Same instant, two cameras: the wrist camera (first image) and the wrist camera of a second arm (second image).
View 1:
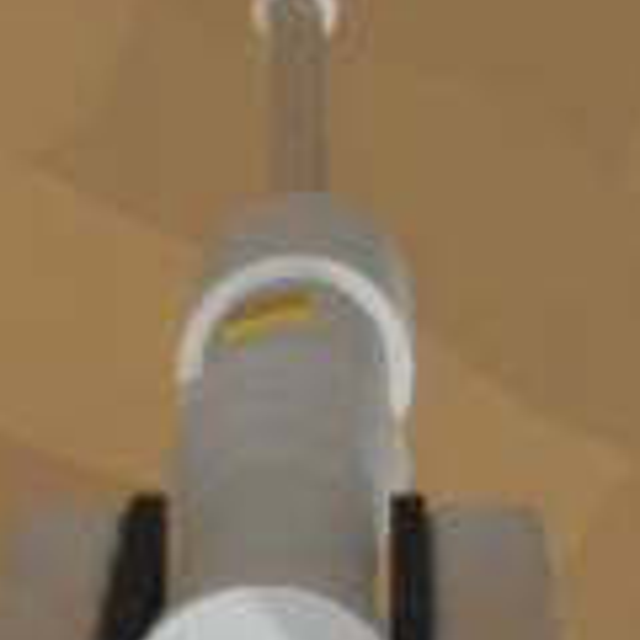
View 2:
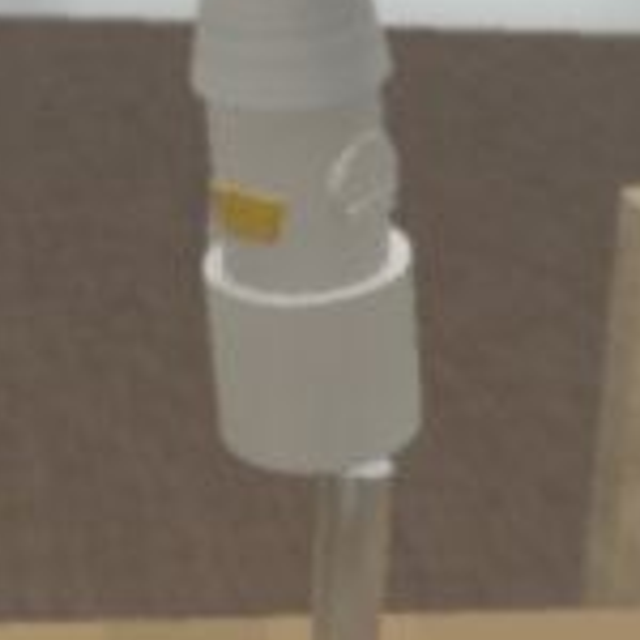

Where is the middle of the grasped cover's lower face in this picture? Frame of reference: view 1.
(301, 297)
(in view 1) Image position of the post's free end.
(301, 315)
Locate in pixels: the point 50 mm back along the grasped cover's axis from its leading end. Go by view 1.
(276, 590)
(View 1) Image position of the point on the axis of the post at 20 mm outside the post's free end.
(304, 463)
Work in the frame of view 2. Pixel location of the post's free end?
(357, 465)
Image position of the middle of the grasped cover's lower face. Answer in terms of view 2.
(321, 423)
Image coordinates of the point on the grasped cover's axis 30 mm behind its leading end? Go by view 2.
(293, 96)
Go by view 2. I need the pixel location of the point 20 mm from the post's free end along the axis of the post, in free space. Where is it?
(372, 244)
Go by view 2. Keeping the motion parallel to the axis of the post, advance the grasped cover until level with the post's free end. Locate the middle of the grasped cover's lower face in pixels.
(318, 474)
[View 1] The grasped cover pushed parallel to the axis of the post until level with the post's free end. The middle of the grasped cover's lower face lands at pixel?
(301, 267)
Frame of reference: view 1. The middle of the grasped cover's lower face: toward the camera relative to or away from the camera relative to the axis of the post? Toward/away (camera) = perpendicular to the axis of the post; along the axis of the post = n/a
toward
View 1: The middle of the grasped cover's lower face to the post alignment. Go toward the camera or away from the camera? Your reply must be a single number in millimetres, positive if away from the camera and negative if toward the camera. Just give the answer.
4.3
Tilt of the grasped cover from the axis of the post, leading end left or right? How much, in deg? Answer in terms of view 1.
right, 2 deg
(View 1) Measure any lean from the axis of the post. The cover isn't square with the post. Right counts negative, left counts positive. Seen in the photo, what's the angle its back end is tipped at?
2°
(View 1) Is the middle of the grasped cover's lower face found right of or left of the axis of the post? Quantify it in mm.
right, 0.1 mm
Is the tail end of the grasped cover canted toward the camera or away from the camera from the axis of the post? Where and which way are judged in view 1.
toward
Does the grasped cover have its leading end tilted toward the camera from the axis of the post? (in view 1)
no
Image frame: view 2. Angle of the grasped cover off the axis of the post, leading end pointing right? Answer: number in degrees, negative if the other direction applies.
7
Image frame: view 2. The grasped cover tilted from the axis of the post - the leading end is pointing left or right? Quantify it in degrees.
right, 7 deg
